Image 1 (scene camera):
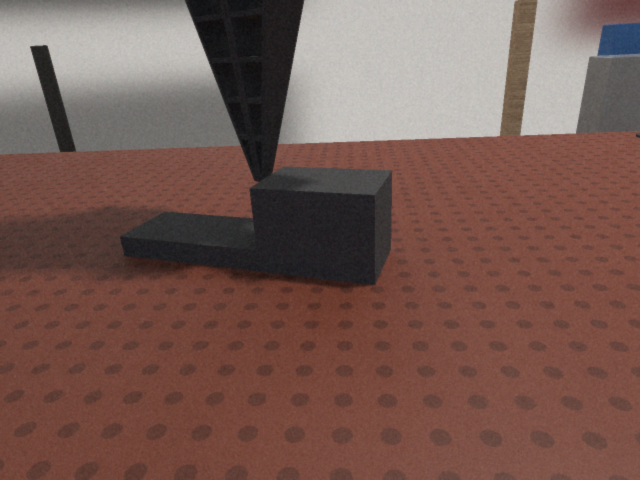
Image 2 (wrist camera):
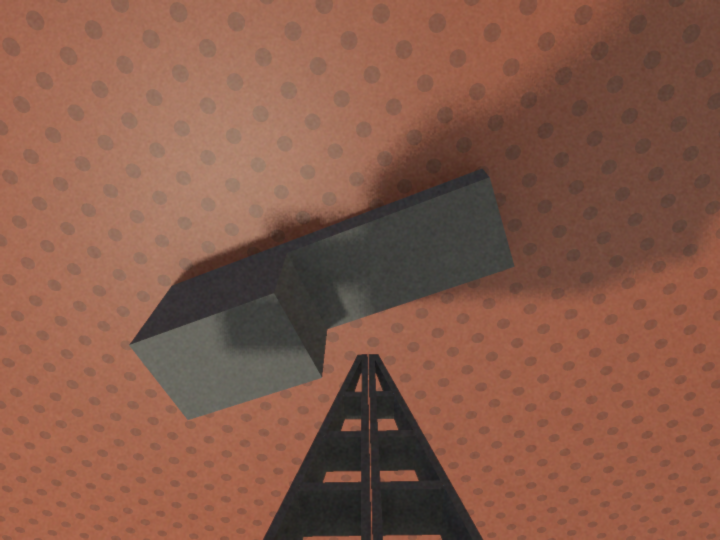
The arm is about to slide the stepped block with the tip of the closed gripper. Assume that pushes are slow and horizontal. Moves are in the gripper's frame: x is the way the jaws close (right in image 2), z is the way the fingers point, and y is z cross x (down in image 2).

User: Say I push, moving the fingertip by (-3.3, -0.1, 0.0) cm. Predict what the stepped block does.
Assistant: It slides, and turns clockwise by about 15° (seen from above).
